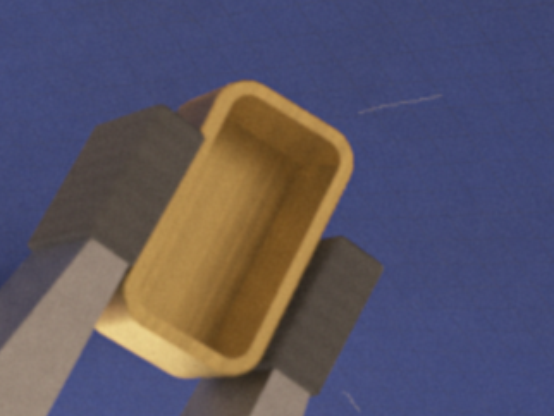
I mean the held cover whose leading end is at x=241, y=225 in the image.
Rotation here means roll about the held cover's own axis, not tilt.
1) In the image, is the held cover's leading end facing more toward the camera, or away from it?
Toward
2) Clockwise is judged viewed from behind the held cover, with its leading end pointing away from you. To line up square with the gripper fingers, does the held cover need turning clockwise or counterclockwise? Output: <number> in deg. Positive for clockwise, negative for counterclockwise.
-3.2
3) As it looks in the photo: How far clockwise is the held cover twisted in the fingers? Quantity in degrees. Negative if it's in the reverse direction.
-3.2
